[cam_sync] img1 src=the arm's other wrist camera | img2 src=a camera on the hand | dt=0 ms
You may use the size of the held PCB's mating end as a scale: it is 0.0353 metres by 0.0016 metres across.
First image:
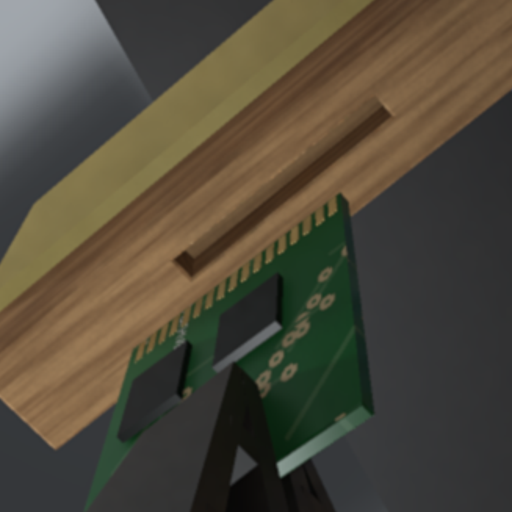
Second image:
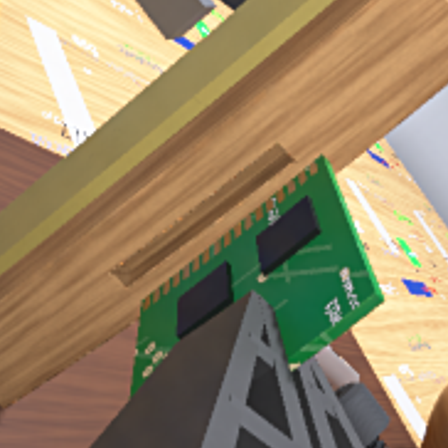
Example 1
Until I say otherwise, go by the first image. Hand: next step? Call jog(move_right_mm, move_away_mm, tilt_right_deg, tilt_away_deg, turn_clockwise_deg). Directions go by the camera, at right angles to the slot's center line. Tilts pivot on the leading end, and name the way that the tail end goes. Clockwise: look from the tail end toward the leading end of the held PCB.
jog(6.5, -5.4, 4, -2, 0)
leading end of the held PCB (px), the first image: (237, 276)
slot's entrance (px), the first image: (281, 189)
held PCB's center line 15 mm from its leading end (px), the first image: (227, 353)
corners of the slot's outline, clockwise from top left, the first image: (173, 260), (375, 96), (393, 116), (191, 279)
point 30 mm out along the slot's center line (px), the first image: (294, 306)
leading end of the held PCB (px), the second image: (232, 234)
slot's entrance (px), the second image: (197, 221)
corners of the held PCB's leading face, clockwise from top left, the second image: (141, 299), (321, 152), (329, 160), (149, 305)
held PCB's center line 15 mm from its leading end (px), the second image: (236, 288)
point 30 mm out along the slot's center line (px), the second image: (181, 333)
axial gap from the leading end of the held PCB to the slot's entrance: 13.7 mm
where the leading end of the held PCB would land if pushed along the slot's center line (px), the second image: (235, 191)
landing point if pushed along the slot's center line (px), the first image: (237, 227)
